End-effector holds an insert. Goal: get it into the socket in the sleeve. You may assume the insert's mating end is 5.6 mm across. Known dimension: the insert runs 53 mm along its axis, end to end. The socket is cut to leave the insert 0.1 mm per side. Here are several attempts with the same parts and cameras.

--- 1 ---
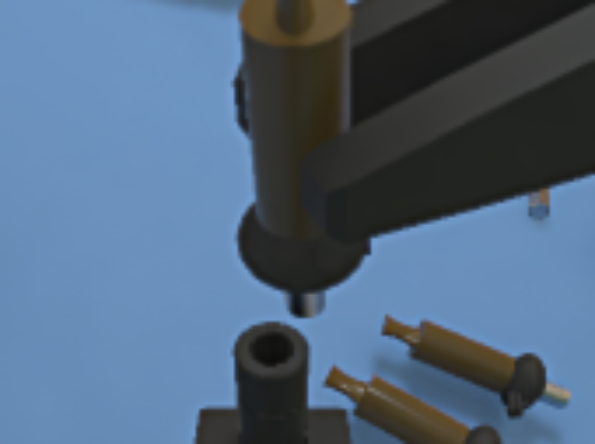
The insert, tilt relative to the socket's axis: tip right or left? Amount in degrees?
right, 2°

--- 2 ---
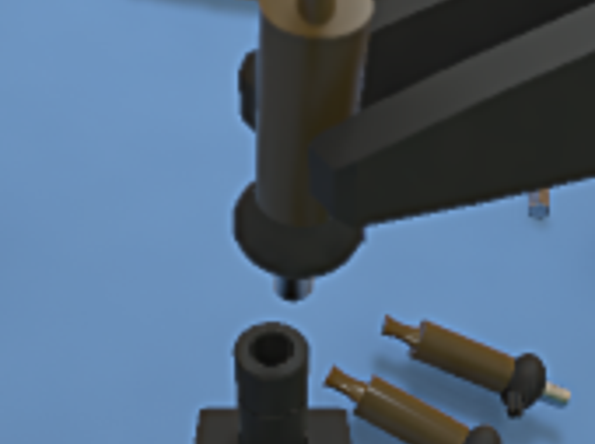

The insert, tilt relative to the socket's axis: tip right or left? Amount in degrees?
left, 2°

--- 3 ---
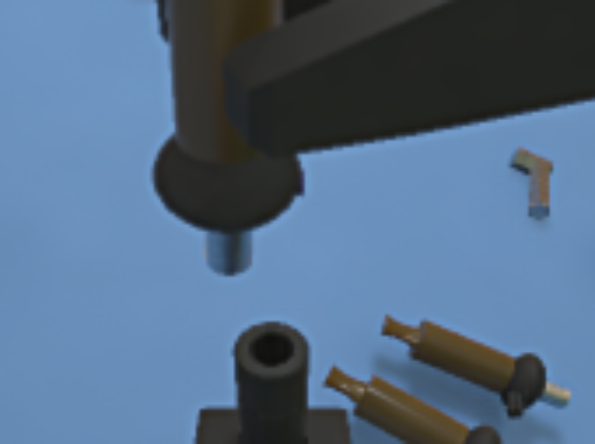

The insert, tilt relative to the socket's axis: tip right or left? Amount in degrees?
left, 2°

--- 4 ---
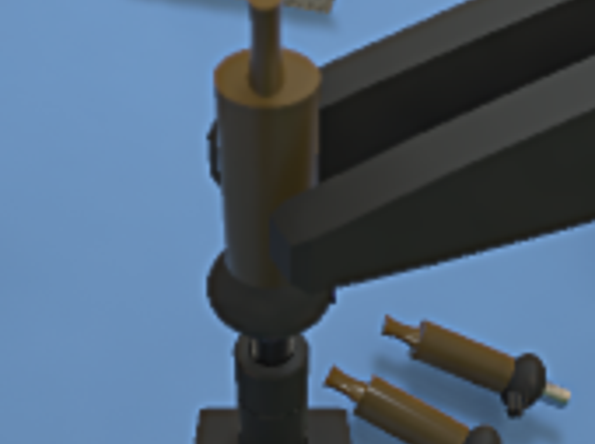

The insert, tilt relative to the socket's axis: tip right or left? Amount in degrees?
0°

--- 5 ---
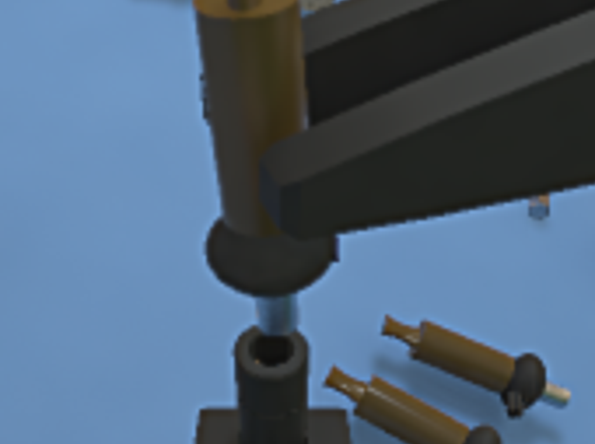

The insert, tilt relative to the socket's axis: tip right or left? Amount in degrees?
right, 4°

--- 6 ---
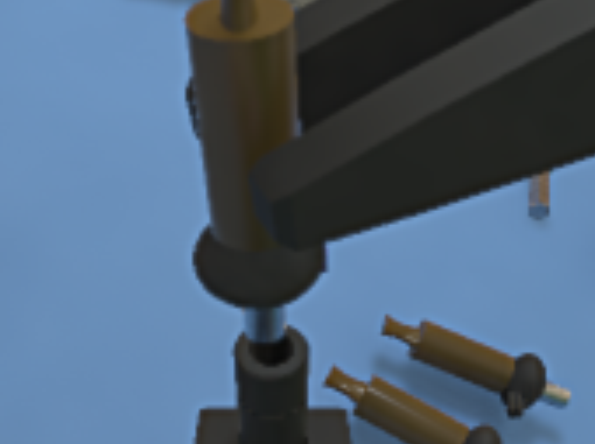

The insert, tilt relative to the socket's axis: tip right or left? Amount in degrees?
right, 2°

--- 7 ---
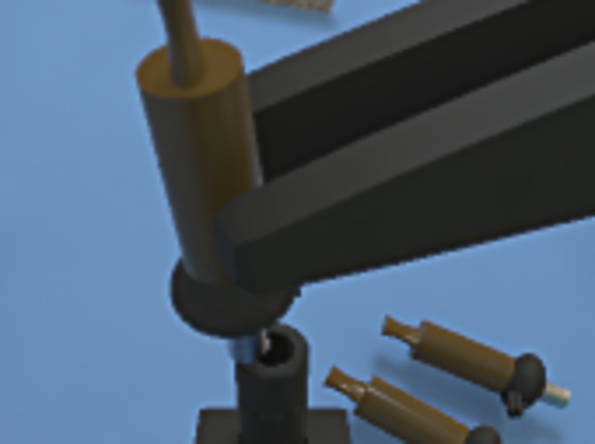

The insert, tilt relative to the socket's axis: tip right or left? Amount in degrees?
right, 6°

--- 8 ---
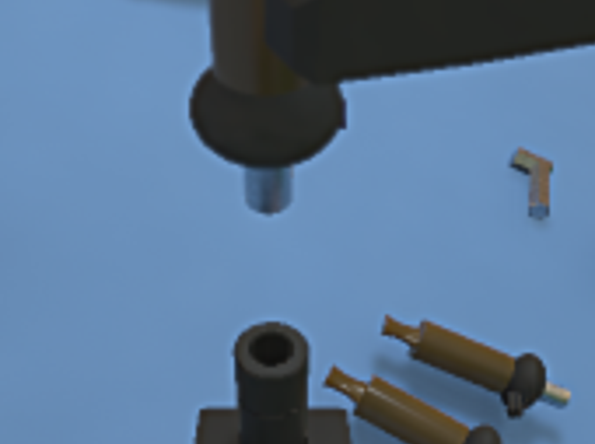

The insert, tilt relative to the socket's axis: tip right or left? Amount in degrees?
0°
